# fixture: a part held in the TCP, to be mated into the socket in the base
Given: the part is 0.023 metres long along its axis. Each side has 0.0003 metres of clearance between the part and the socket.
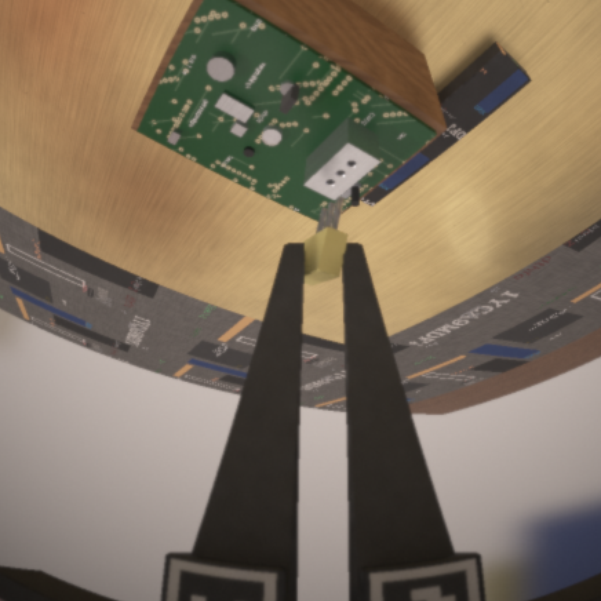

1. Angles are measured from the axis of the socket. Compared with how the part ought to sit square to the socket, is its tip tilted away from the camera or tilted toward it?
Toward it
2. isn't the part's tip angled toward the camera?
yes
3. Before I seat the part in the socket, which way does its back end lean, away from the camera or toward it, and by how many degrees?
Away from the camera, by 13.1 degrees.
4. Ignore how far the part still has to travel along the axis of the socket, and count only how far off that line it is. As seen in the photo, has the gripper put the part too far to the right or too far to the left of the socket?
It has put it too far to the left.
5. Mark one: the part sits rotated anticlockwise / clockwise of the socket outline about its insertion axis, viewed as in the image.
anticlockwise
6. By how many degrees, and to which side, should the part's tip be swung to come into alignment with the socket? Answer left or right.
9.7 degrees, left
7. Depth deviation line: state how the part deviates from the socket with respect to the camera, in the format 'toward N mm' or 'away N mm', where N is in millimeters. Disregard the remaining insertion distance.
away 3.4 mm
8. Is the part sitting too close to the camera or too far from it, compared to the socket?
Too far
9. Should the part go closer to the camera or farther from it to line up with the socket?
Closer
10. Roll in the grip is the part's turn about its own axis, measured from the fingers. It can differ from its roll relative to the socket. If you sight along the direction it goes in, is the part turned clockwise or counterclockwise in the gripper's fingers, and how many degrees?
Clockwise, 25.9 degrees
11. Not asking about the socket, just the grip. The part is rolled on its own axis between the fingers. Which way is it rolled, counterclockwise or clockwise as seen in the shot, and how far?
Clockwise, 25.9°
